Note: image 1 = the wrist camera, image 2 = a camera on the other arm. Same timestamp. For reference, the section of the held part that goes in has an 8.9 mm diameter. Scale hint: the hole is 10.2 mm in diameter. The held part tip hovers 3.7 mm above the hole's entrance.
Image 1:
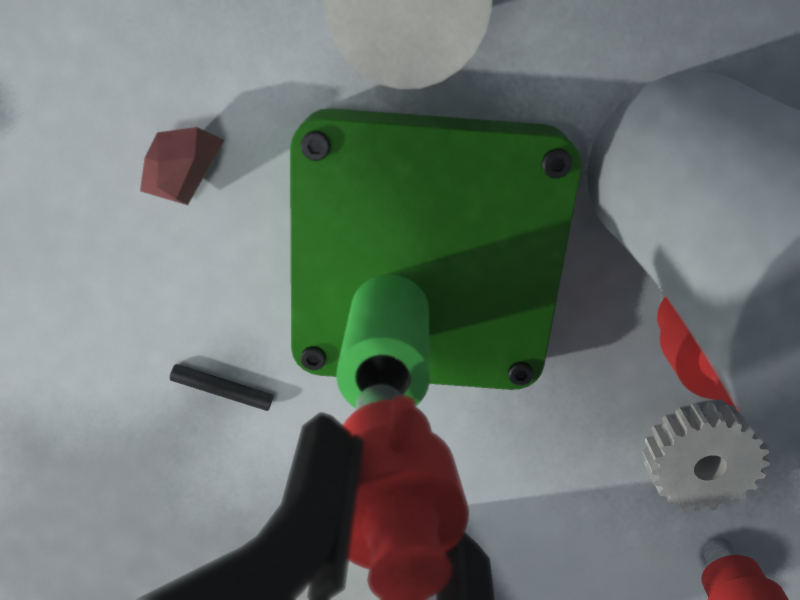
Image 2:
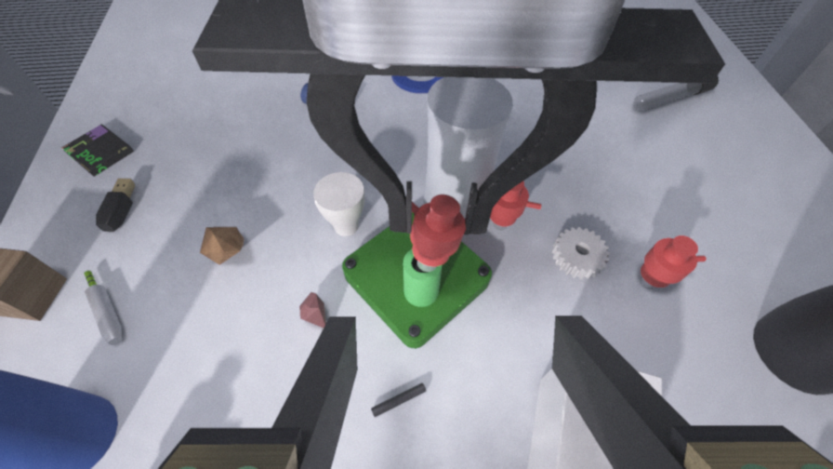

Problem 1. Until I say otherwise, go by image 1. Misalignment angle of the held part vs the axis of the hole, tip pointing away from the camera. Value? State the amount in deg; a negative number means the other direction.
-1
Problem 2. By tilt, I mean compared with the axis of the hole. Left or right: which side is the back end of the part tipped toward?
Right
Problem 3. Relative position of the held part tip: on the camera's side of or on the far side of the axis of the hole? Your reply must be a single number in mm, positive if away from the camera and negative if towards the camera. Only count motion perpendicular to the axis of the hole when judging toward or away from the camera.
3.1
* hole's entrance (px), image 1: (383, 378)
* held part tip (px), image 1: (379, 403)
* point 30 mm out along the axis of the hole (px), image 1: (371, 487)
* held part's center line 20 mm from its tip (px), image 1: (392, 478)
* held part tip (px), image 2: (427, 263)
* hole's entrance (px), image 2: (422, 263)
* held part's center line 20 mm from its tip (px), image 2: (435, 236)
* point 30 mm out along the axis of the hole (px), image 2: (424, 225)
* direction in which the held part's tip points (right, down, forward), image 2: [-0.16, 0.61, 0.78]
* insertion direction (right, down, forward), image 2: [-0.01, 0.54, 0.84]
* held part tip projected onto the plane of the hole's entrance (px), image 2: (426, 267)
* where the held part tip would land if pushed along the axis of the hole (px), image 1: (380, 392)
